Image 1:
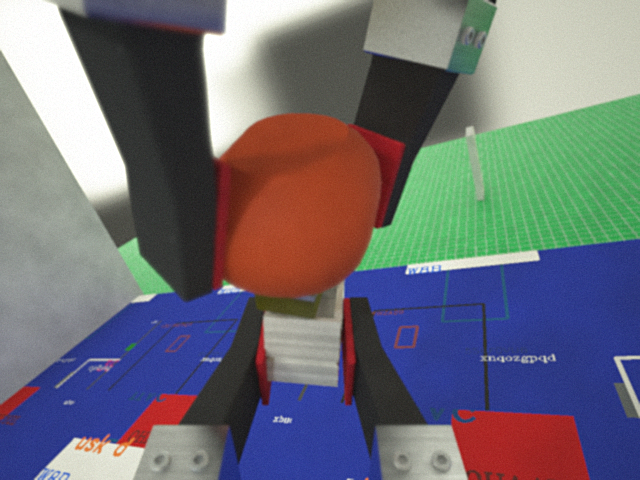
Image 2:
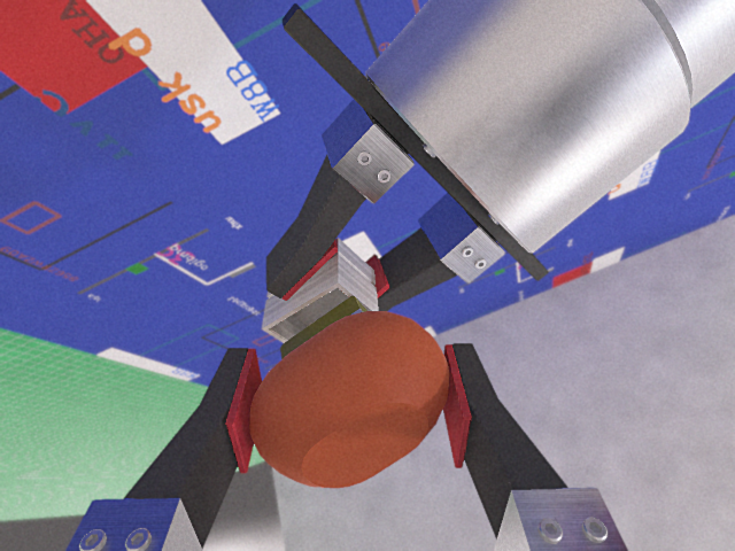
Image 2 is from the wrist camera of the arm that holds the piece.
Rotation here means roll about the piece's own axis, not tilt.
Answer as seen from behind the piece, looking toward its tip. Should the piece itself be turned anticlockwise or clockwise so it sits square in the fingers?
clockwise
